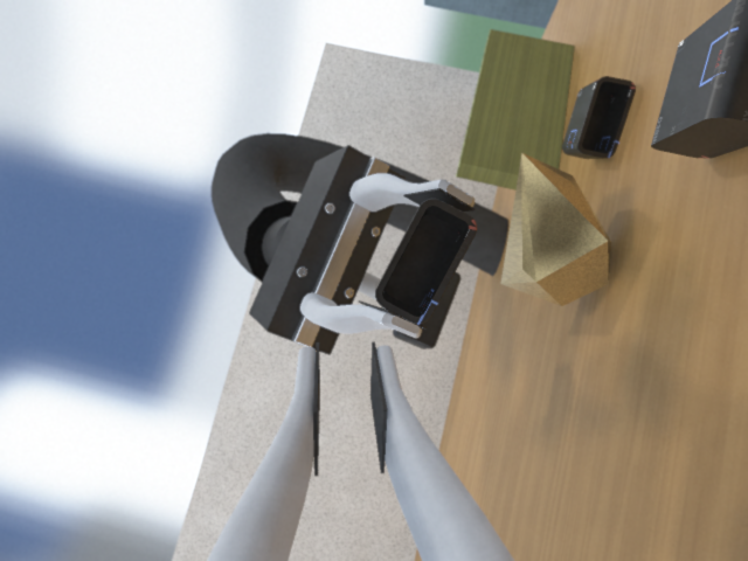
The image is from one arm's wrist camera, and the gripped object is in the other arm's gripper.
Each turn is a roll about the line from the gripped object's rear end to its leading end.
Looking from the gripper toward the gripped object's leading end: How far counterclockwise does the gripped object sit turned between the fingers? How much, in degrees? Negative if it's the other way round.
5
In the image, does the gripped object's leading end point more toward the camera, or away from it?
toward
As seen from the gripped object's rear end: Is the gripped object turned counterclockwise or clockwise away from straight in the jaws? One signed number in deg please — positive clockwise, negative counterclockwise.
-5
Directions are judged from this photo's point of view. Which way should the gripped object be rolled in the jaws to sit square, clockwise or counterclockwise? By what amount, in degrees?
counterclockwise, 5 degrees
